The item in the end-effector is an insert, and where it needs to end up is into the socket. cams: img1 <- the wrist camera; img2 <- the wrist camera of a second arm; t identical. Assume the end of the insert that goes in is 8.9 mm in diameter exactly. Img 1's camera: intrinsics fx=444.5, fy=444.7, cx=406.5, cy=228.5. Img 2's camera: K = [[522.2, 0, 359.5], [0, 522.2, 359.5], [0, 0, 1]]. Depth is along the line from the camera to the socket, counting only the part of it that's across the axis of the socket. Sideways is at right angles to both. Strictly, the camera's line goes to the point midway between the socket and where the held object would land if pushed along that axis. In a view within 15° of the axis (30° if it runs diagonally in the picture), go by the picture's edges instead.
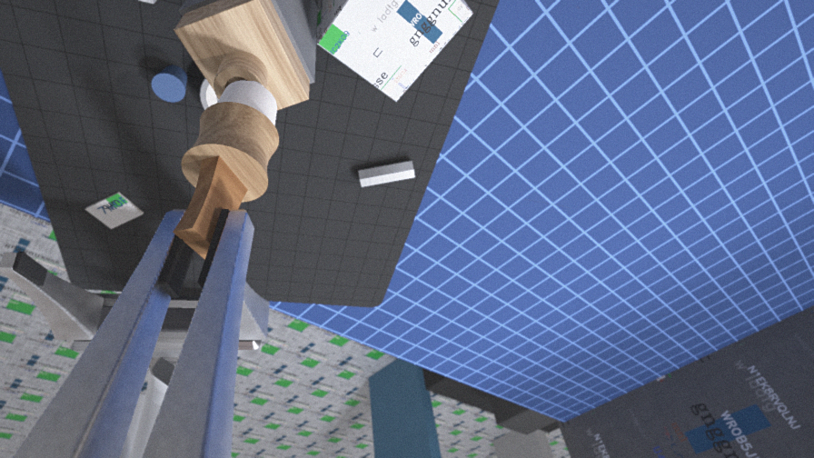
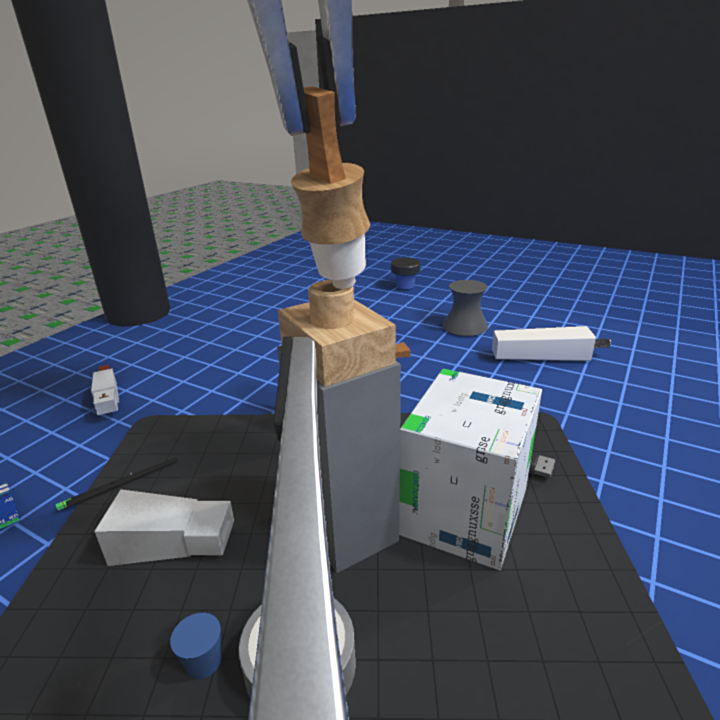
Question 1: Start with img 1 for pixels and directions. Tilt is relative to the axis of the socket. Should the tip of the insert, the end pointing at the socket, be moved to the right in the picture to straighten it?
No
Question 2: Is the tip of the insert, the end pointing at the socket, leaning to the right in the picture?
Yes
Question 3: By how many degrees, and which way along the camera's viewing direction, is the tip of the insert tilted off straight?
11° toward the camera
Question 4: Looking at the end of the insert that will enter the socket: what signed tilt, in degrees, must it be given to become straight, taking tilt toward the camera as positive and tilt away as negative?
-11°
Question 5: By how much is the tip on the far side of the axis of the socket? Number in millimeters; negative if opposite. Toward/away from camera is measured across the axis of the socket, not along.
-2.4
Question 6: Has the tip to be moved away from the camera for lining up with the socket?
yes
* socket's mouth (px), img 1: (239, 90)
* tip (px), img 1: (254, 91)
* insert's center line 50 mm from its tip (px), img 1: (219, 194)
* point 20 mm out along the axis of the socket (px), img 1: (231, 118)
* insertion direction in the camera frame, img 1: [-0.13, -0.68, 0.72]
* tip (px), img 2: (344, 283)
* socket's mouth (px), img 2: (330, 287)
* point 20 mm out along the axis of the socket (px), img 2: (327, 236)
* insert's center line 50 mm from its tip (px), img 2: (323, 152)
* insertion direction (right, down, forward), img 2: [0.03, 0.88, 0.48]
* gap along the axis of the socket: 1.0 mm
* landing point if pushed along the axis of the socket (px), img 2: (344, 285)
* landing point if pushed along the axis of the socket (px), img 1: (254, 89)
